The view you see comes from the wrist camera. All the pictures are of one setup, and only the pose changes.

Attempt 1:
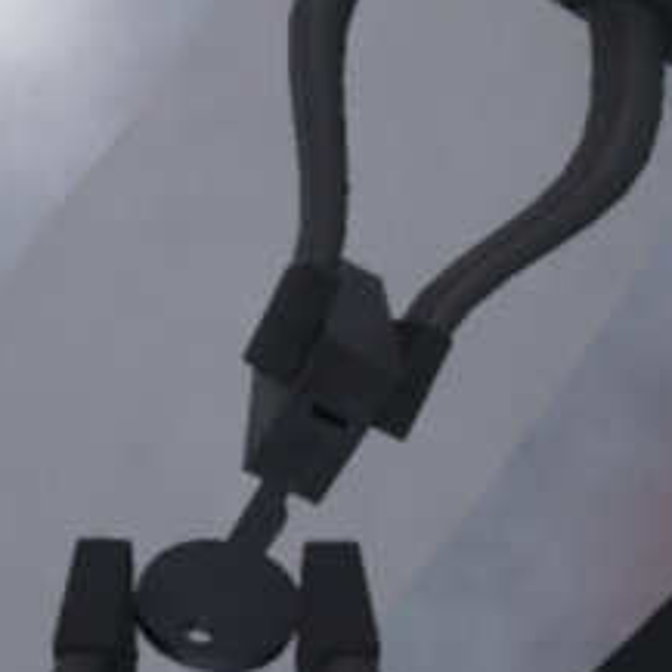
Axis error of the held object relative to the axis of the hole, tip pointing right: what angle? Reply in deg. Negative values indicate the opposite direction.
17.6
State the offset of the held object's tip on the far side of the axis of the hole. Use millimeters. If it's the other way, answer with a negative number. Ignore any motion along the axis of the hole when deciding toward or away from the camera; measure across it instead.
0.0
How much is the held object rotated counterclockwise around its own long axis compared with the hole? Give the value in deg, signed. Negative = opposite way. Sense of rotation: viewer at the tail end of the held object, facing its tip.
17.8
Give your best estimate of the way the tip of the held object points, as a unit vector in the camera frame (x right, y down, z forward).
[0.38, -0.44, 0.81]

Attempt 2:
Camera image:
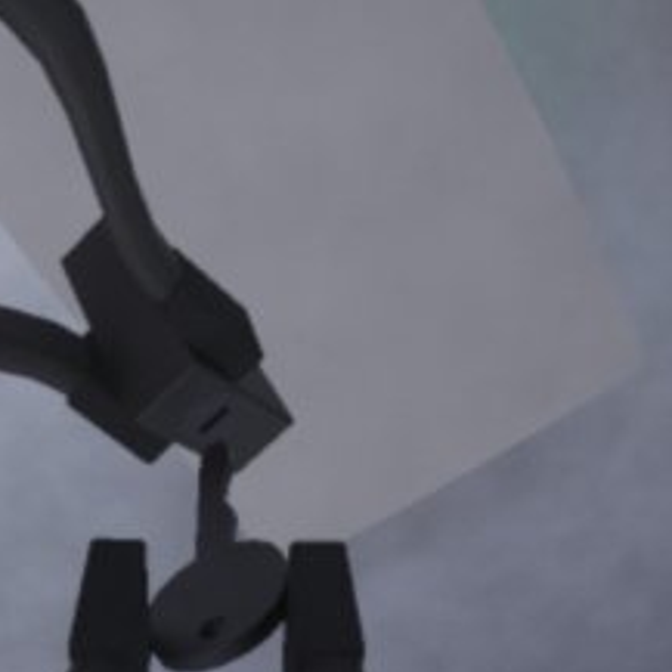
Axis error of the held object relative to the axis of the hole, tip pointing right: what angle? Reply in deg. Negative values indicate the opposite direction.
13.3
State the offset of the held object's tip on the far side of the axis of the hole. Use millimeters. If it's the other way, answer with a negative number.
-2.2
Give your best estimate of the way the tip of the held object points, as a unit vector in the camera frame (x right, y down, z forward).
[0.01, -0.38, 0.92]

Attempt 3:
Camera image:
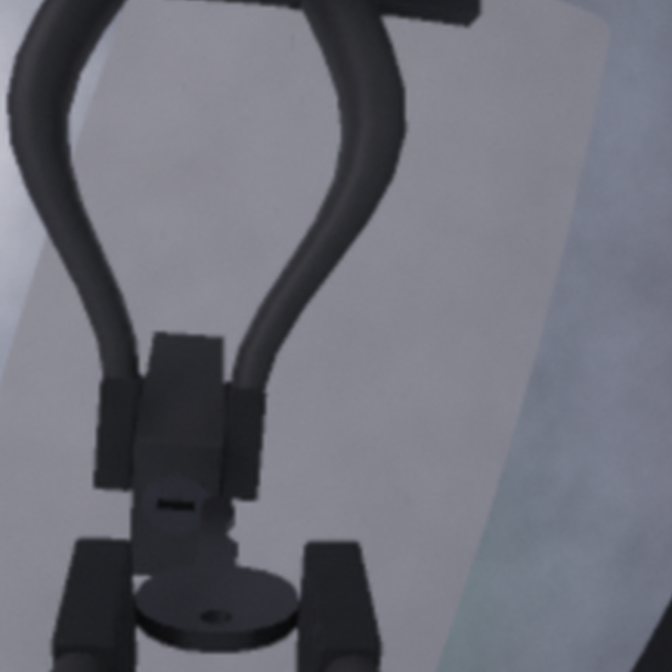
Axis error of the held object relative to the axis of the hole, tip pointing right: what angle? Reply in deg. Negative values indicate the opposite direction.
1.4
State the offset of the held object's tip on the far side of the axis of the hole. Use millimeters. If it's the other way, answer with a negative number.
-3.4
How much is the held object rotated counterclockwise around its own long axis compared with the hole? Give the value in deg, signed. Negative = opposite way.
4.4
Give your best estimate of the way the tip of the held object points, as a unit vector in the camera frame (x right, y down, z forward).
[0.02, -0.15, 0.99]

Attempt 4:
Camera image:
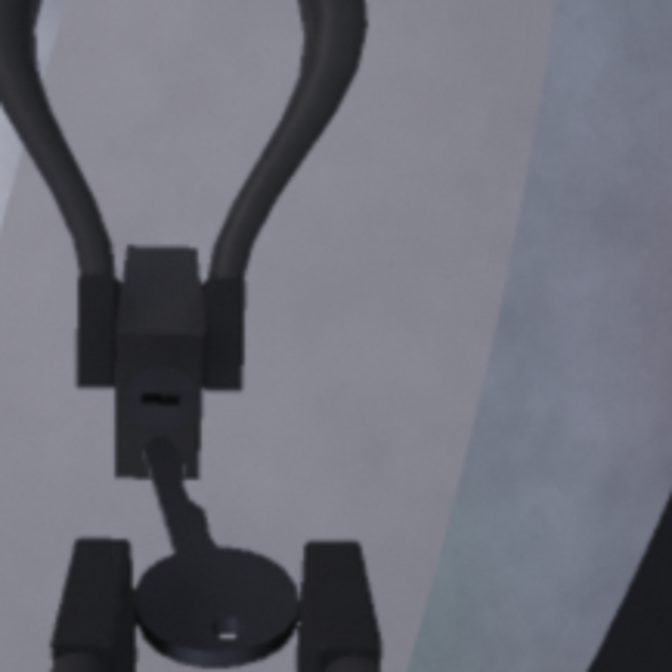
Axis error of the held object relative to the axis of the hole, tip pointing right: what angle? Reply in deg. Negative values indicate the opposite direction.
-9.7
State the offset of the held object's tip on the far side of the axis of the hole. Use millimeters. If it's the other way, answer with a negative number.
3.0
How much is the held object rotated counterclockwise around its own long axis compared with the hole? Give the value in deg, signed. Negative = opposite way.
2.4
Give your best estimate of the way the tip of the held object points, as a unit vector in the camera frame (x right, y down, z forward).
[-0.22, -0.40, 0.89]

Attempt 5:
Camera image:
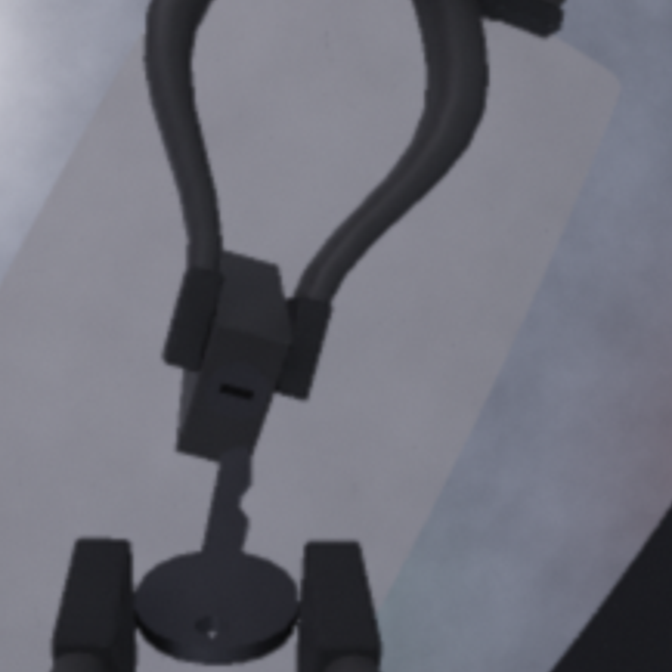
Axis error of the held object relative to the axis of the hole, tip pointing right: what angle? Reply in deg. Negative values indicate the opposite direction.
5.2
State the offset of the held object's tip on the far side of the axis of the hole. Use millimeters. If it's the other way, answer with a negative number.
-1.4
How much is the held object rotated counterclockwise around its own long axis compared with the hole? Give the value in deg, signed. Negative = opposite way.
16.6
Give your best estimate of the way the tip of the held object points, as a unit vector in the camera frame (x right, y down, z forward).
[0.10, -0.35, 0.93]

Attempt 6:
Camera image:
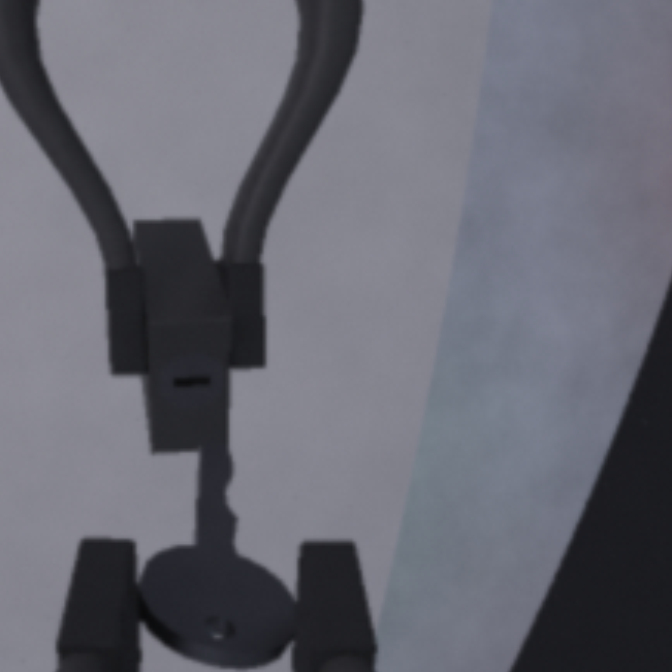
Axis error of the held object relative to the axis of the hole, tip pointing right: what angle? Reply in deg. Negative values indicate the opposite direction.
6.7
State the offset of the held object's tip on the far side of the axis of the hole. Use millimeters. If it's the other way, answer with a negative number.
0.4
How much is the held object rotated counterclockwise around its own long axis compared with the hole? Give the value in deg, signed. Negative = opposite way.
-15.8
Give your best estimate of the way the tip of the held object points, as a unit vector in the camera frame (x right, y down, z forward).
[0.01, -0.38, 0.92]

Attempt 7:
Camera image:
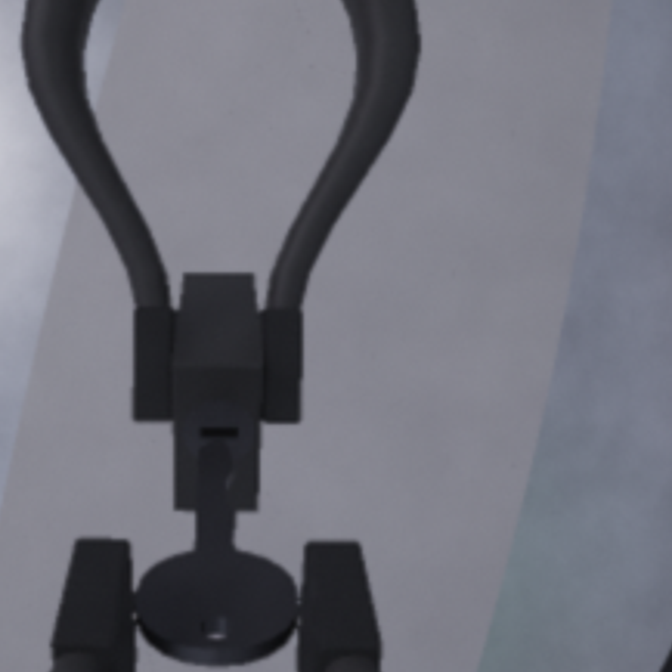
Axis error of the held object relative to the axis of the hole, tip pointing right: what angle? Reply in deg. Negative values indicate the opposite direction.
0.0
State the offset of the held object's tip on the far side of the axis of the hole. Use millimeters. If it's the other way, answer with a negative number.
0.0
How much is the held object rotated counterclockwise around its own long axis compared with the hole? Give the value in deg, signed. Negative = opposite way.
0.0
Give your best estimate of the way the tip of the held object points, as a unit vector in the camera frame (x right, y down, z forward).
[0.01, -0.38, 0.92]

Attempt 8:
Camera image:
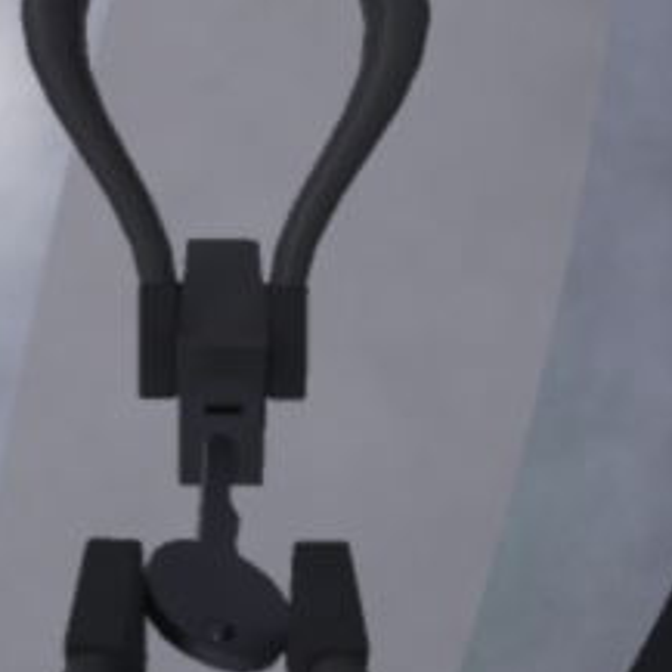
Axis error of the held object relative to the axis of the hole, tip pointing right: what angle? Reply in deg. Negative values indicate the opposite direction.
1.1
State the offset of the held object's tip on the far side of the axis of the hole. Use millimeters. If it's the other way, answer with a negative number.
1.9
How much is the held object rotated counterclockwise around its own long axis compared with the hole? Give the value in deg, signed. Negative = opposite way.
-26.2
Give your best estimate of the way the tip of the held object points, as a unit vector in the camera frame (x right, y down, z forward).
[0.03, -0.41, 0.91]
